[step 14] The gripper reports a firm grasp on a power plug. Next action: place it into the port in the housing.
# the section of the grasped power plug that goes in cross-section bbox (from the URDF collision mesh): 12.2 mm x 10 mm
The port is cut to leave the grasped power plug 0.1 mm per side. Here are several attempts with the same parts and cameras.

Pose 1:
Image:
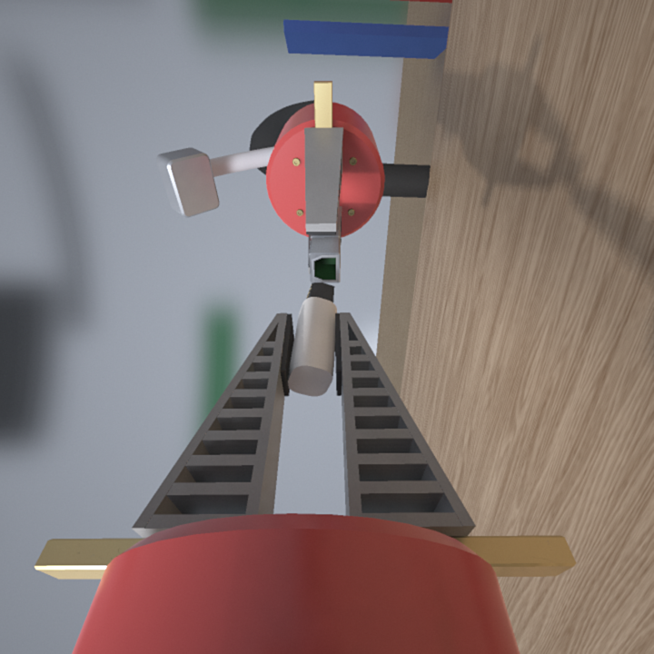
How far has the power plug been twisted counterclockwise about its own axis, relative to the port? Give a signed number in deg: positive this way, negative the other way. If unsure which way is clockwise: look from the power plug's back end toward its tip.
-19
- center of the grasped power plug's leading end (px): [319, 292]
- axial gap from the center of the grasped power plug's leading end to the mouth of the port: 9.8 mm

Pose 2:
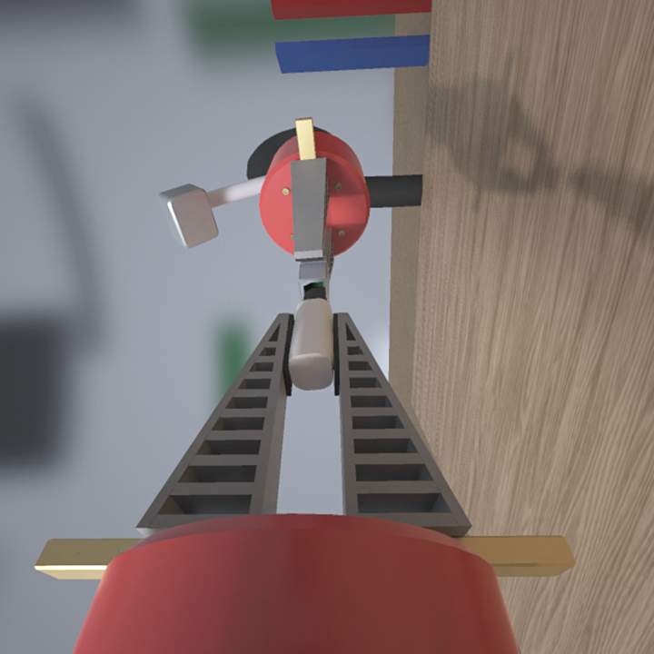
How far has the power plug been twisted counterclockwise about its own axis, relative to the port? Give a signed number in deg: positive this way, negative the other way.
2
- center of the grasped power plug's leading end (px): [316, 299]
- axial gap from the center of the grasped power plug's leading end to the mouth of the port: 13.4 mm

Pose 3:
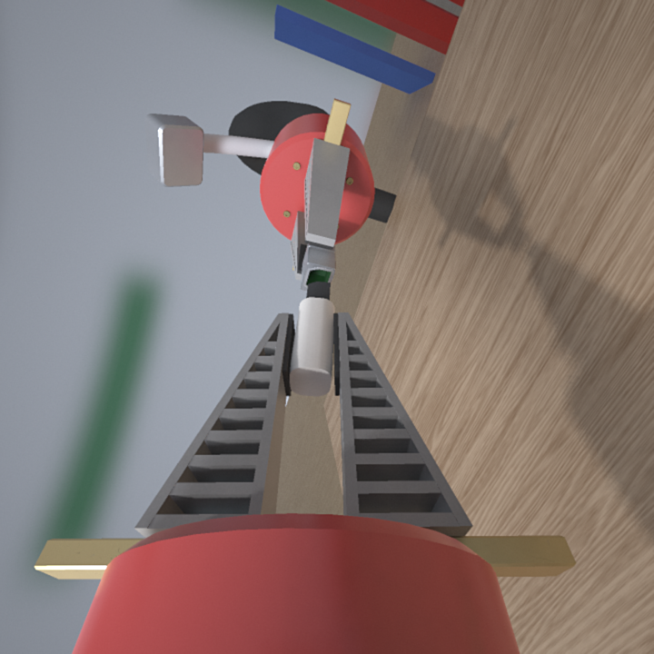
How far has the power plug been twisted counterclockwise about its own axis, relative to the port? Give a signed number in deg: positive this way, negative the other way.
12
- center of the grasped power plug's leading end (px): [318, 292]
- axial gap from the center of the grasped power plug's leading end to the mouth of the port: 12.5 mm
